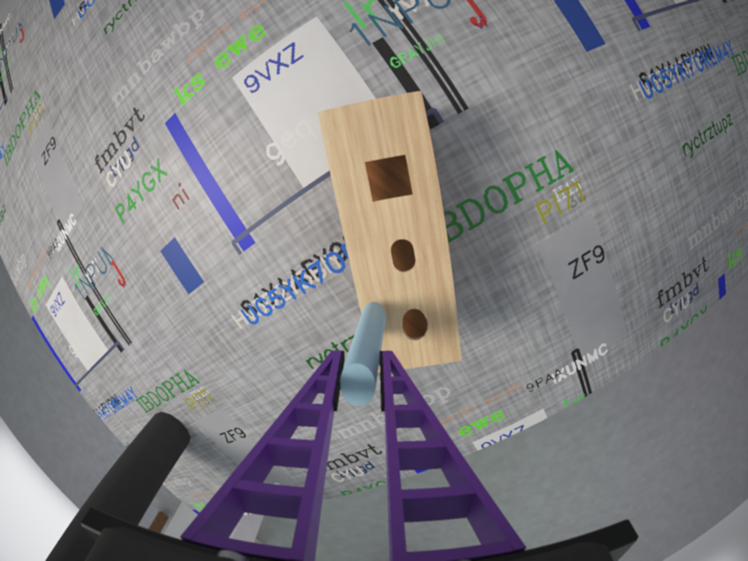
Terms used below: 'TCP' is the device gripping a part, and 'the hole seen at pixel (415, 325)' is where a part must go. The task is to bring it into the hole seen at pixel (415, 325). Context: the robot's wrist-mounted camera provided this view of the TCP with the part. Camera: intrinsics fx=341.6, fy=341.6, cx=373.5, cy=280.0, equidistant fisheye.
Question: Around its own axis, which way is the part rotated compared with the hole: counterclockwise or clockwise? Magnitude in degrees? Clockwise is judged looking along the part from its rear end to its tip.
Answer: 11° clockwise

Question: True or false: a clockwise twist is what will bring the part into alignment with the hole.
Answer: False

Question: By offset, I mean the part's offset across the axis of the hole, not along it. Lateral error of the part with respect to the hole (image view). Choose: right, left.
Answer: Left

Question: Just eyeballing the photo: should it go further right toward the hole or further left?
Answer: It should go further right.

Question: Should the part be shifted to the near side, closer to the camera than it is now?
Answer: No

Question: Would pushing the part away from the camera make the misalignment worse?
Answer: No

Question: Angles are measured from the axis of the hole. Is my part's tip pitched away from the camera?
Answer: Yes.
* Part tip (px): (373, 318)
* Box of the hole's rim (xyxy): [402, 309, 427, 340]
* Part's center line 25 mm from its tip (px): (368, 340)
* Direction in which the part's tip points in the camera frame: [0.09, -0.27, 0.96]
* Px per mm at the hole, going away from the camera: 1.8
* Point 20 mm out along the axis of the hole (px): (416, 345)
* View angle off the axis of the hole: 27°
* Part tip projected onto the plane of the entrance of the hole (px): (373, 317)
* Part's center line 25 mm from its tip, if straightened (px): (369, 343)
